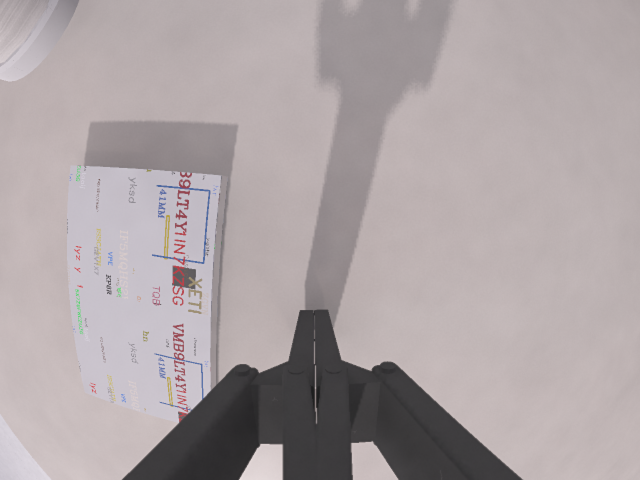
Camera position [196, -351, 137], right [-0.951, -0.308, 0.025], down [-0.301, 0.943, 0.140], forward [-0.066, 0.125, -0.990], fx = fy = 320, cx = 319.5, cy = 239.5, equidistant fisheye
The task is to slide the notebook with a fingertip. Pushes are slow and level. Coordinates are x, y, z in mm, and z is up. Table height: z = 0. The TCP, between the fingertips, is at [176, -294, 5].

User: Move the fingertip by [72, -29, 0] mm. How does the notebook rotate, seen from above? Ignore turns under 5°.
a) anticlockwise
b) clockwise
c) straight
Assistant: a
